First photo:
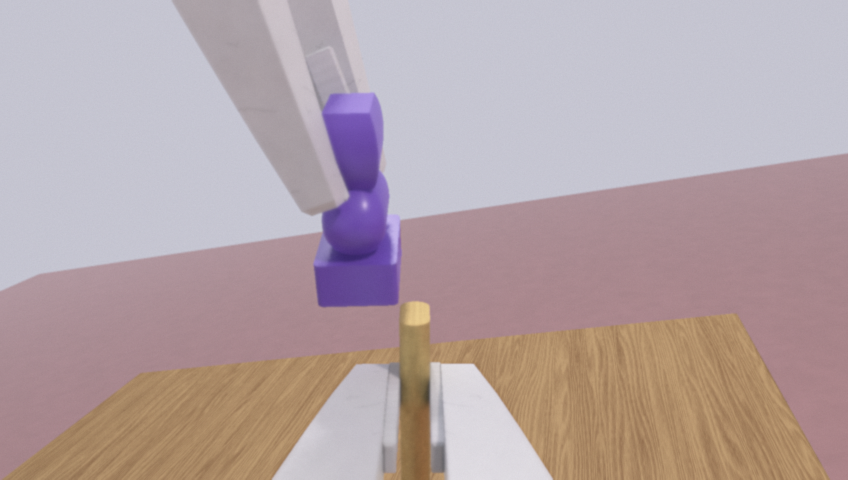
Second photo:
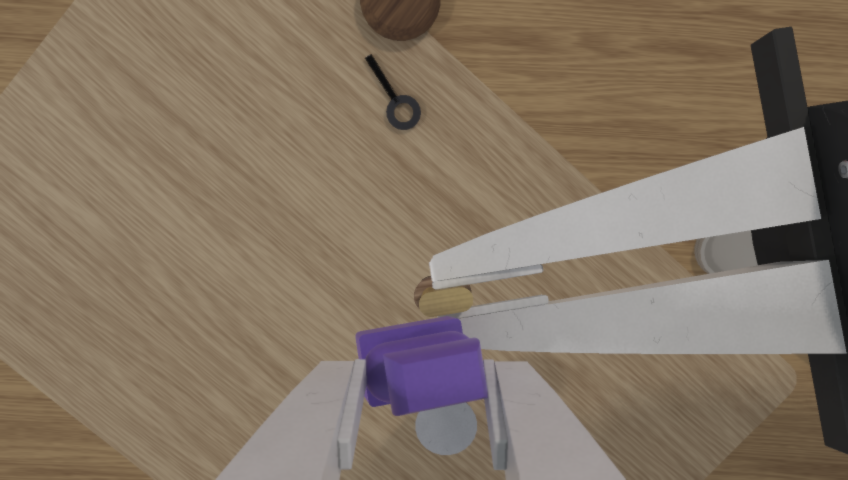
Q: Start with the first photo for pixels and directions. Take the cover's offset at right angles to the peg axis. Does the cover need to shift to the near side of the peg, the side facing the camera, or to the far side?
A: near

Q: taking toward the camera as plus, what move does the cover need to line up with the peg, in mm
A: +11.9 mm

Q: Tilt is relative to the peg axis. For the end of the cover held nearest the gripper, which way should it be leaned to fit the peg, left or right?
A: right

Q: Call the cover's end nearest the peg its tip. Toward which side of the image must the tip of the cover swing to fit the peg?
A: Left

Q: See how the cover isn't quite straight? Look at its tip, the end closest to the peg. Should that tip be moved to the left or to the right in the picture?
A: Left

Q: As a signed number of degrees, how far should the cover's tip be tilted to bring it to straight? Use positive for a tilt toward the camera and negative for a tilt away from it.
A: +11°

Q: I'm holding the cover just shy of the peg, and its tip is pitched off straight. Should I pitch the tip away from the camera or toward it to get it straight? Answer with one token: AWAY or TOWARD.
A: TOWARD

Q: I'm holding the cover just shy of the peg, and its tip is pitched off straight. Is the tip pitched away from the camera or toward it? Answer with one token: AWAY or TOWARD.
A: AWAY

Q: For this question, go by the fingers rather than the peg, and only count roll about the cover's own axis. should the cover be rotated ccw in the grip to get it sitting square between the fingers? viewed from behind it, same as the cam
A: no

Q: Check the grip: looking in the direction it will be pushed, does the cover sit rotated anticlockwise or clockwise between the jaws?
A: It sits rotated anticlockwise between the jaws.

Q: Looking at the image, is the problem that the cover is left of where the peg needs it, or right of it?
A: It's left of it.
